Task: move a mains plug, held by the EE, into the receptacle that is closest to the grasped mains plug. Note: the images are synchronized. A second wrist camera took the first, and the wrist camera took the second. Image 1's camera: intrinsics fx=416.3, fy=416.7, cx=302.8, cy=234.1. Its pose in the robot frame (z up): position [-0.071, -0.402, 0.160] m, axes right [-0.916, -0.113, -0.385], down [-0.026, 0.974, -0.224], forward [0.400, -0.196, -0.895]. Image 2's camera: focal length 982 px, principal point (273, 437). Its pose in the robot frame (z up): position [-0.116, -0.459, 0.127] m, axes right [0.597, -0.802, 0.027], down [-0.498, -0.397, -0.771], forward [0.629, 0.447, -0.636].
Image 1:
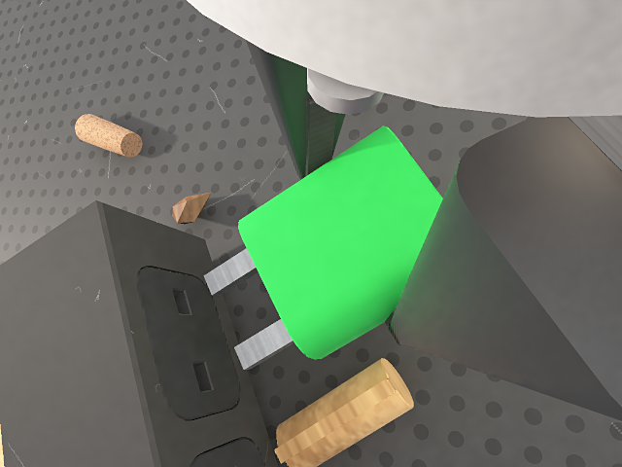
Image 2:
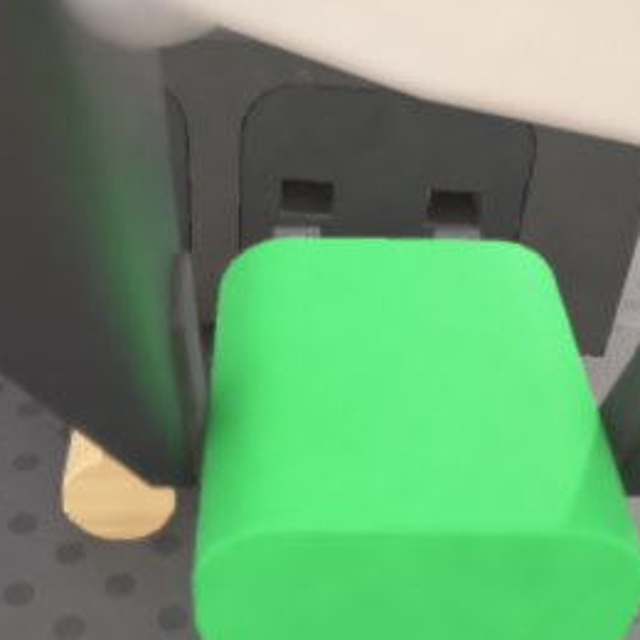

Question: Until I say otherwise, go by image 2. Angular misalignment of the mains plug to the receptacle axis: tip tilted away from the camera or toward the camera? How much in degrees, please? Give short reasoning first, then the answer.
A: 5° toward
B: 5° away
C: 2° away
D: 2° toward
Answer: If it were straight, the mains plug would be seen about 28° from end-on
It's seen about 33° from end-on
Its back end leans 33 - 28 = 5° away from the camera, so its tip points toward the camera
Answer: A
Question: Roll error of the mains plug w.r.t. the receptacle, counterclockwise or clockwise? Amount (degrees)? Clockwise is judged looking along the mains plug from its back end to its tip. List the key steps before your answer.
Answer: Across its tip, its midline runs from (274, 237) to (476, 240)
Matched to the receptacle, that would run from (274, 236) to (476, 242)
So it's rolled about 1° counterclockwise
Answer: counterclockwise, 1°
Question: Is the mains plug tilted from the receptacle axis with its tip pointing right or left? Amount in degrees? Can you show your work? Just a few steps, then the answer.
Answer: Tip at (375, 239)
50 mm back along its center line: (404, 505)
If it were straight, that would be at (360, 474)
The difference has a component of 46.4 px right
At about 9.83 px/mm, that's 46.4 / 9.83 = 4.7 mm
Its back end leans asin(4.7 / 50) = 5° that way, so its tip points left
Answer: left, 5°
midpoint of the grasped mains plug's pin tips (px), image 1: (224, 322)
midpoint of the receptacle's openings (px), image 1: (192, 337)
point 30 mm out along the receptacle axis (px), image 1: (282, 290)
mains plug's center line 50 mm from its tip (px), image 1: (383, 223)
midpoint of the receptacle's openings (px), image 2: (380, 204)
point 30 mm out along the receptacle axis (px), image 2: (373, 311)
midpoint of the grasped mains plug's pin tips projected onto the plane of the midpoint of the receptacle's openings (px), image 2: (377, 203)
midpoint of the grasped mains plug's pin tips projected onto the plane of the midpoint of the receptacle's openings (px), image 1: (192, 338)
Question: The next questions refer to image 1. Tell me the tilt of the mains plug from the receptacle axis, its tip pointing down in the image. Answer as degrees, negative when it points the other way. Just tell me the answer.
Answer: 4
